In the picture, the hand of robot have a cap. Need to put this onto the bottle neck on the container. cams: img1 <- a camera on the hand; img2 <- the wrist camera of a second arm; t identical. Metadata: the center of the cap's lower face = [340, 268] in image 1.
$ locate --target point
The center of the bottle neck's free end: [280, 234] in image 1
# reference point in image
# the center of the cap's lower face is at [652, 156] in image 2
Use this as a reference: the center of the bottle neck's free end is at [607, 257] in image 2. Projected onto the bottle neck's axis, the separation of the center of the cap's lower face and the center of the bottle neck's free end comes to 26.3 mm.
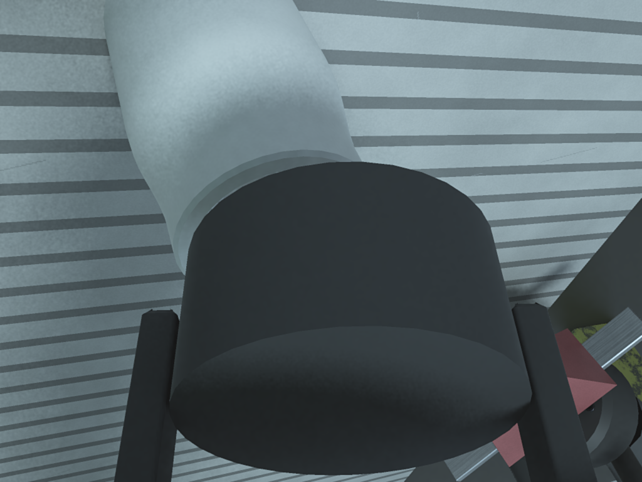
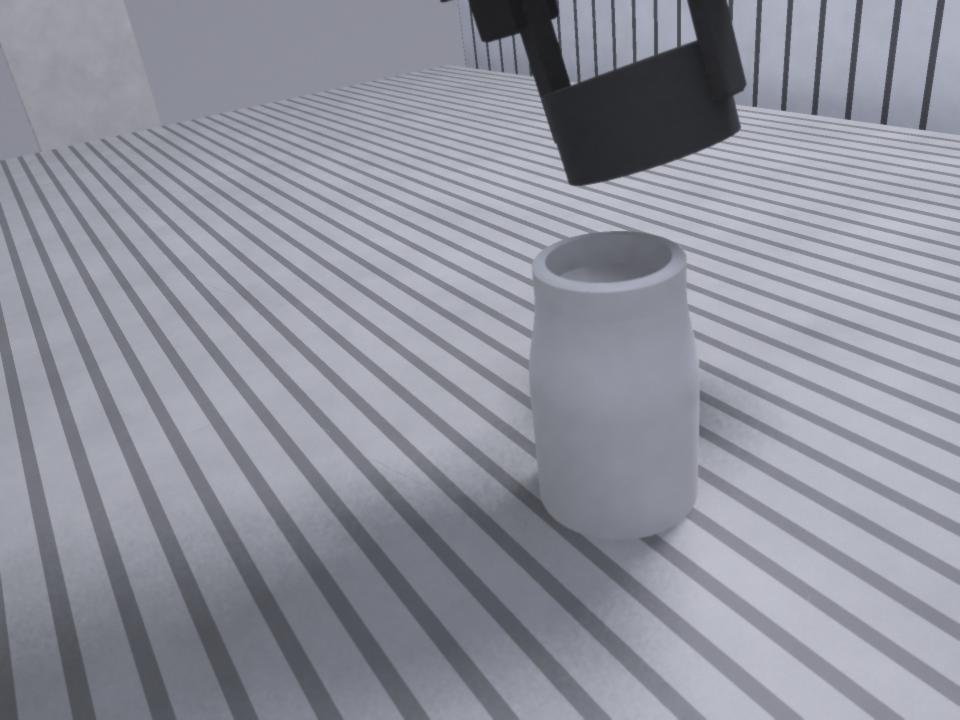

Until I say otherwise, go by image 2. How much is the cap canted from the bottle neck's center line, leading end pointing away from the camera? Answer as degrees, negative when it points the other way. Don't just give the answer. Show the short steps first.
If it were straight, the cap would be seen about 75° from end-on
It's seen about 83° from end-on
Its back end leans 83 - 75 = 8° further from the camera, so its leading end points nearer to the camera
=> -8

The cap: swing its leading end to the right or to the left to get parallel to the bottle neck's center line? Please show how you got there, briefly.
Leading end at [652, 156]
20 mm back along its center line: [633, 89]
If it were straight, that would be at [651, 87]
The difference has a component of 17.5 px to the left
At about 3.52 px/mm, that's 17.5 / 3.52 = 5.0 mm
Its back end leans asin(5.0 / 20) = 14° that way, so its leading end points to the right
=> left

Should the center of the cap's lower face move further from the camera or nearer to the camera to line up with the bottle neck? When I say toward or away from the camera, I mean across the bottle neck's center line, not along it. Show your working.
Image 2: leading end at [652, 156], bottle neck at [607, 257]
Image 1: leading end at [340, 268], bottle neck at [280, 234]
Let g be the gap along the axis, d the offset away from image 2's camera, and s the offset to the right in image 2
s ≈ 14.1 mm
In image 2 it looks 29.3 mm out along the axis: 0.93 g + 0.38 d - 0.01 s = 29.3
In image 1 it looks 9.3 mm out along the axis: 0.78 g - 0.58 d - 0.25 s = 9.3
Solving: g = 26.3 mm, d = 13.2 mm
=> nearer

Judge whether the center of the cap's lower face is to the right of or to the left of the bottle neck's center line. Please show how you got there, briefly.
Leading end at [652, 156], bottle neck at [607, 257]
Gap along the axis ≈ 26.3 mm
Pushed straight on, it lands at [653, 238]
Its miss has a component of 46.2 px to the right
Scale that way ≈ 3.28 px/mm
Offset = 46.2 / 3.28 = 14.1 mm
=> right
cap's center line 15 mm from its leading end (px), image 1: [345, 345]
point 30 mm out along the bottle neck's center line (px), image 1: [323, 348]
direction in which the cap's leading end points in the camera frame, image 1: [-0.02, -0.79, 0.61]
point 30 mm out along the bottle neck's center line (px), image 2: [603, 159]
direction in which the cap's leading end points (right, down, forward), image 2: [0.33, 0.90, 0.28]
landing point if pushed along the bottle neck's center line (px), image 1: [295, 167]

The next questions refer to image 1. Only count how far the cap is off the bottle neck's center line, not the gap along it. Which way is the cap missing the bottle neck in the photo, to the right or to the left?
It's missing it to the right.

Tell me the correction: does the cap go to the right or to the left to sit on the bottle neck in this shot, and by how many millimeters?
To the left, 8.3 millimeters

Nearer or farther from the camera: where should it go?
farther

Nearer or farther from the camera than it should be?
nearer
